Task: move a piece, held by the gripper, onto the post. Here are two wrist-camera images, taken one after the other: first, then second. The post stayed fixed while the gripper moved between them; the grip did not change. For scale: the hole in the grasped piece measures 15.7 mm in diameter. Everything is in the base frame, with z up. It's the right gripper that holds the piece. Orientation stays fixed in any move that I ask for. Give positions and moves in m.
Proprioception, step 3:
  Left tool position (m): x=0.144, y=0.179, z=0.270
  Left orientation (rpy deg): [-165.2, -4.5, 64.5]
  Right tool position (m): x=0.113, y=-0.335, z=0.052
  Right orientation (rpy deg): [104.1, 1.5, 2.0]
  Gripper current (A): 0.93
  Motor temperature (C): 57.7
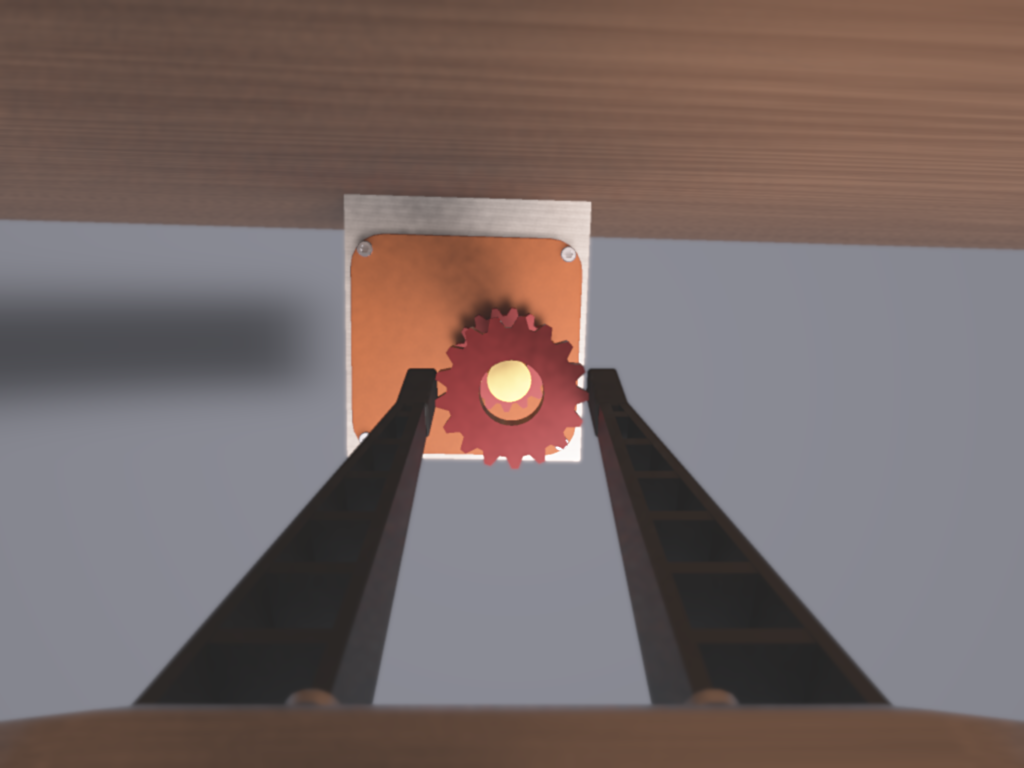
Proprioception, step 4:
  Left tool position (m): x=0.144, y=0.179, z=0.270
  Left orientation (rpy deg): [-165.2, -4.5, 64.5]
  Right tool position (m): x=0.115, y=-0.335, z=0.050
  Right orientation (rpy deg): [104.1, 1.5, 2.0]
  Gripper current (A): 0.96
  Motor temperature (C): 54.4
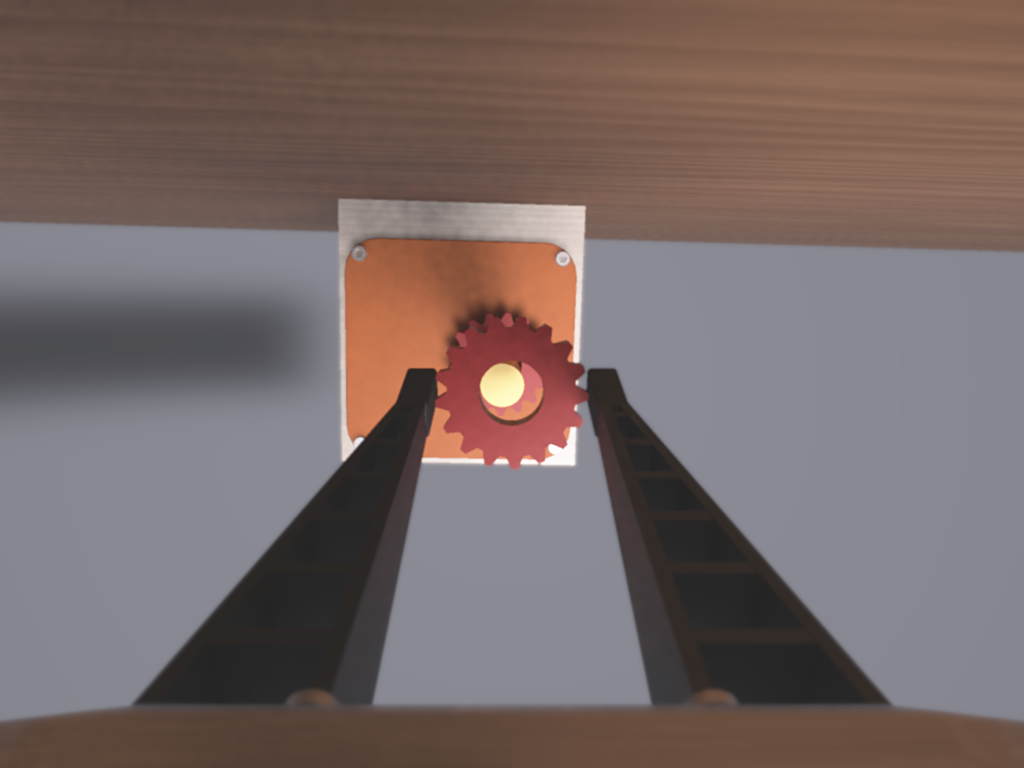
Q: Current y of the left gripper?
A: 0.179

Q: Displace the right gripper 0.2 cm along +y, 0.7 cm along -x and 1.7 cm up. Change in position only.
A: x=-0.007, y=0.002, z=0.017

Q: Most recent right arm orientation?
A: [104.1, 1.5, 2.0]
